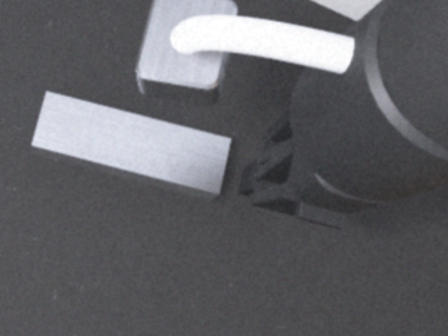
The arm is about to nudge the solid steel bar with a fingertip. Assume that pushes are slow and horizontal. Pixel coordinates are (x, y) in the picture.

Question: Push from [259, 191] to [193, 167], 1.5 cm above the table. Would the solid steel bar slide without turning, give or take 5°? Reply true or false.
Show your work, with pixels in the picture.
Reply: In the picture, it goes mostly left.
The center of mass is at [128, 146].
The push's line passes through the center of mass.
Pushing left, through the center of mass, slides it with almost no turn.
Answer: true
